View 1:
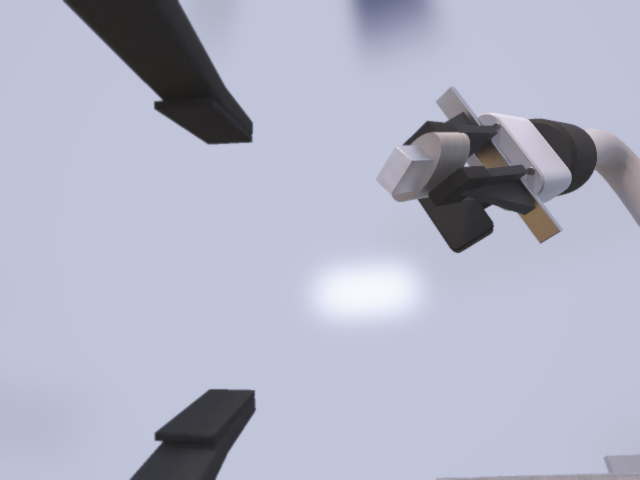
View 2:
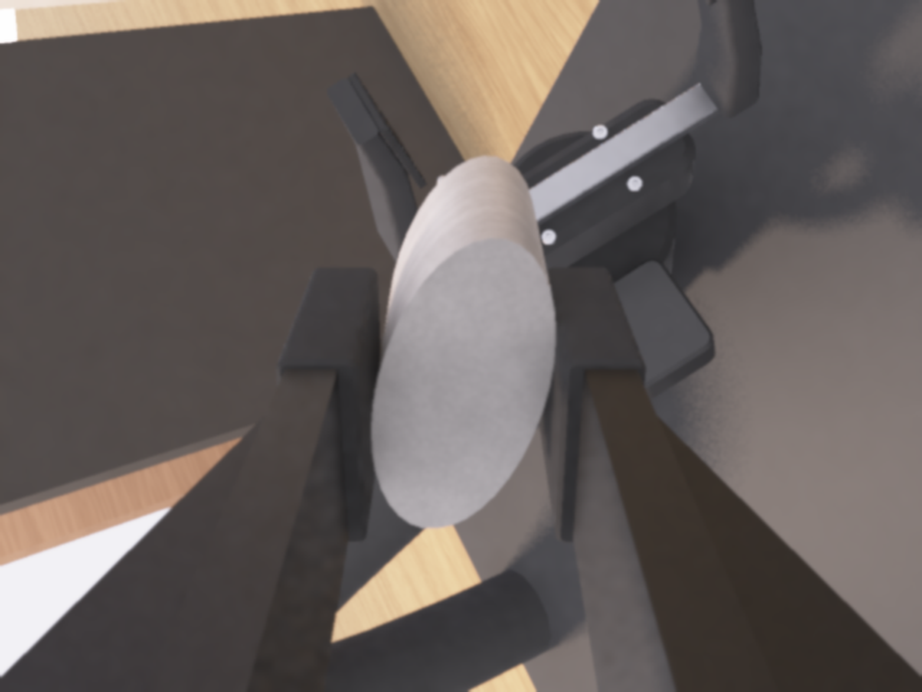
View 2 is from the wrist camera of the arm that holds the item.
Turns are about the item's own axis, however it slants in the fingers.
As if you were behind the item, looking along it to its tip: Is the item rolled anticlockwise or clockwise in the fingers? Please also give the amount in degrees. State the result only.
Clockwise, 14°
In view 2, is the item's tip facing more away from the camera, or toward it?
Away
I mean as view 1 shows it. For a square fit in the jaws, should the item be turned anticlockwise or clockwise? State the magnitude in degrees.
Clockwise, 14°
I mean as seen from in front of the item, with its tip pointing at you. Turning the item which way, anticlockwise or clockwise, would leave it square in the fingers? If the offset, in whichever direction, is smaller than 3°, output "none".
Clockwise
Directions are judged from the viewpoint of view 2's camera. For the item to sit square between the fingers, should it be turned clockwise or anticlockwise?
Anticlockwise
